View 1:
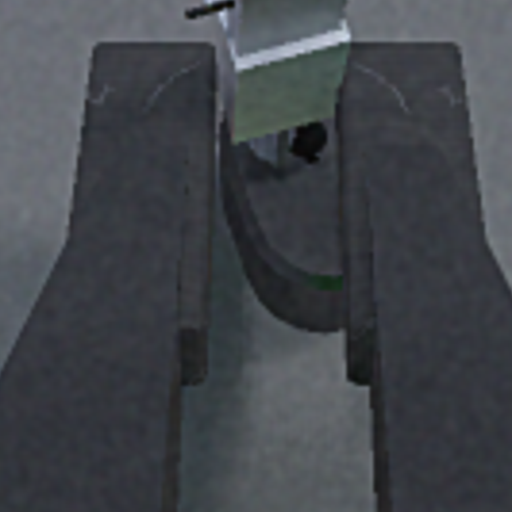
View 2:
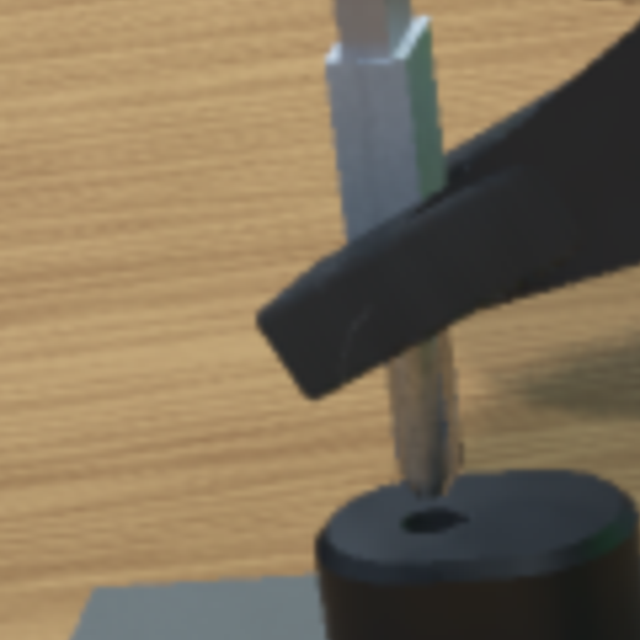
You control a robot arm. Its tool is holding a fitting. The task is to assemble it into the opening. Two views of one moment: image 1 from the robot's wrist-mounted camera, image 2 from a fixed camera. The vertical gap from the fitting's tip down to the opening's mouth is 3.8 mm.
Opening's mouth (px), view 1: [304, 136]
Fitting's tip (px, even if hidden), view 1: [270, 145]
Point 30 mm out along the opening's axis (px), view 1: [315, 22]
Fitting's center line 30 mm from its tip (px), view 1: [281, 36]
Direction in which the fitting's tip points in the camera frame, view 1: [-0.03, 0.45, 0.89]
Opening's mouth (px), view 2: [430, 520]
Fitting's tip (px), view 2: [429, 493]
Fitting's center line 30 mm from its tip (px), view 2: [382, 86]
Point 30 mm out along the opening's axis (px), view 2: [374, 123]
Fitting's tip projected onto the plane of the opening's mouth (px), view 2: [436, 542]
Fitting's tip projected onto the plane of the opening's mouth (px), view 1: [269, 157]
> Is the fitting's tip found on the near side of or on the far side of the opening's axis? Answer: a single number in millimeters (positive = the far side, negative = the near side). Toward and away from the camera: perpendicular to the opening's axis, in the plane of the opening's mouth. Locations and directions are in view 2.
-3.9
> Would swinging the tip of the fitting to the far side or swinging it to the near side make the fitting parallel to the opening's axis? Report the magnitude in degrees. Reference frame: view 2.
0°
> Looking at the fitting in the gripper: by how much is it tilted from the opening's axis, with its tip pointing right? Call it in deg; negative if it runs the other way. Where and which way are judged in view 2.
-1
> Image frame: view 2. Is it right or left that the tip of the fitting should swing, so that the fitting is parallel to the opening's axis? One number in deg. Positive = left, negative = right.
-1
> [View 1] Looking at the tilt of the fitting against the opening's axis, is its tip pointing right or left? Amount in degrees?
Left, 1°
